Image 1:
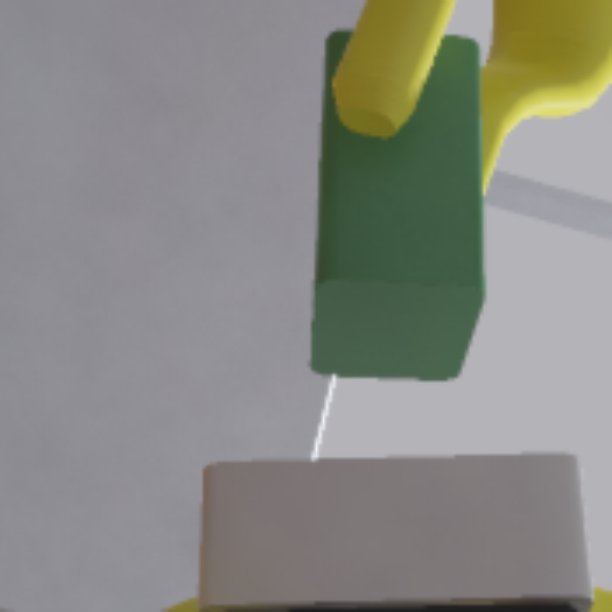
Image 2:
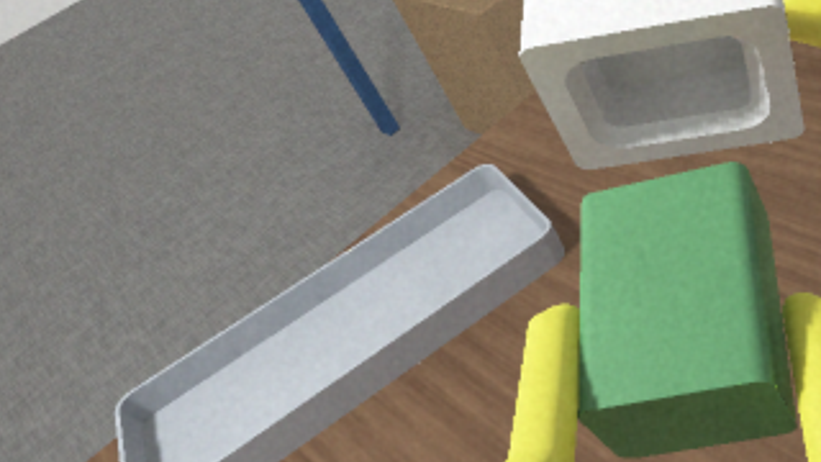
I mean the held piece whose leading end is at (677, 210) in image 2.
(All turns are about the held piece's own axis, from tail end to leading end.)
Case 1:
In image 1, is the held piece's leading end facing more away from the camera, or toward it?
Toward

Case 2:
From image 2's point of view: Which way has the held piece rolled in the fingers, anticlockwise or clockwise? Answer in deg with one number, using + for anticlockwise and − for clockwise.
16

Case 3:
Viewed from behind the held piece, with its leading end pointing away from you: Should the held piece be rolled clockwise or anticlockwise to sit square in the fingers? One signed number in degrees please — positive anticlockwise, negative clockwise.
-16

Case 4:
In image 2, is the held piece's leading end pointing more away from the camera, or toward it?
Away
